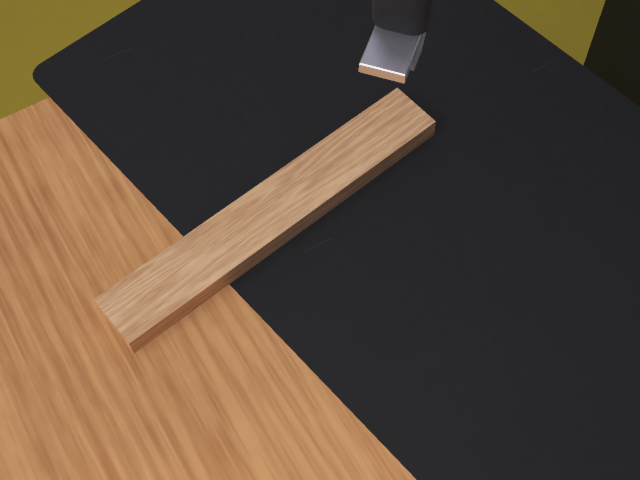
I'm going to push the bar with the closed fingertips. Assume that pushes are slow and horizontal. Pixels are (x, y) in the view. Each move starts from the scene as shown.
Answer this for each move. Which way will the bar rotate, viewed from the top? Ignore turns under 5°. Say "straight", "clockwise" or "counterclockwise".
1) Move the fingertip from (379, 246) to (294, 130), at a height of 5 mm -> counterclockwise
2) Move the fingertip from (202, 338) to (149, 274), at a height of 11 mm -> clockwise
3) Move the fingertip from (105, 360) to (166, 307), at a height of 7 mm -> straight
